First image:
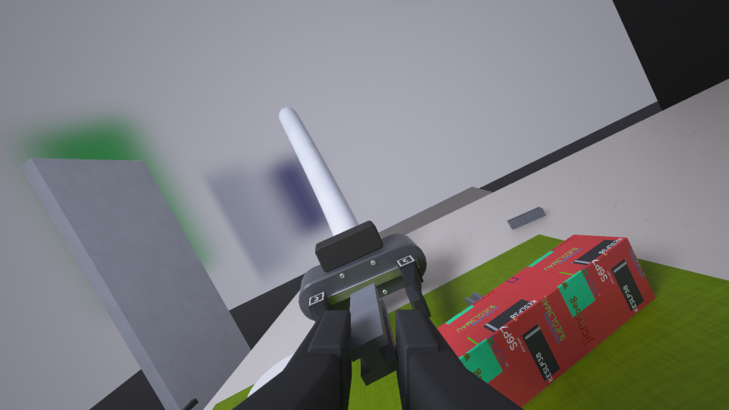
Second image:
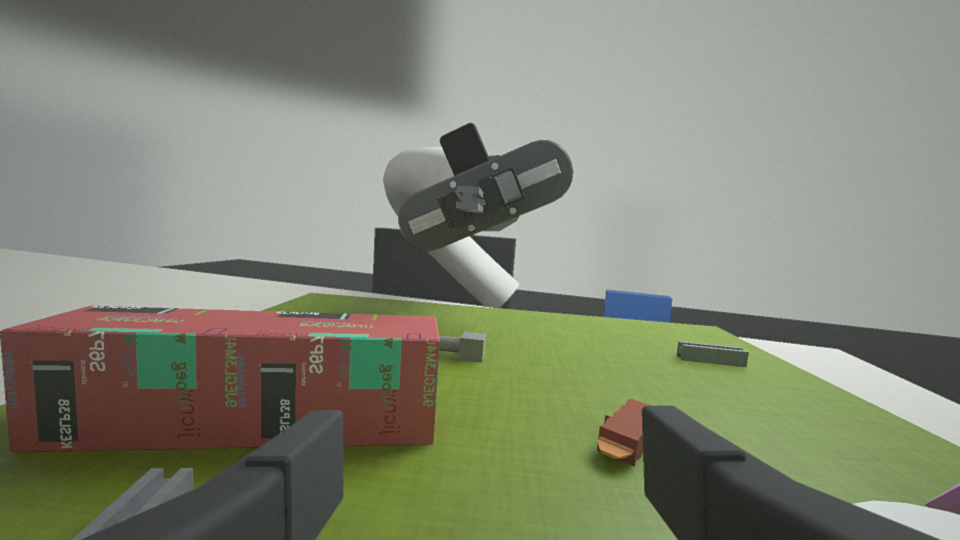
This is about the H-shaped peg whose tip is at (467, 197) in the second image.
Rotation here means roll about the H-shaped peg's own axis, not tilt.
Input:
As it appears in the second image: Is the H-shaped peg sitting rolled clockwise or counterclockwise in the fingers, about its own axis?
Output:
Clockwise
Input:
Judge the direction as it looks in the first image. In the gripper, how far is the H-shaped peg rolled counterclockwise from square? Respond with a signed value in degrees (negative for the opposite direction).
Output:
26
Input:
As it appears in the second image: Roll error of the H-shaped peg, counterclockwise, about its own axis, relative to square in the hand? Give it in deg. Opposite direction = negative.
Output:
-26
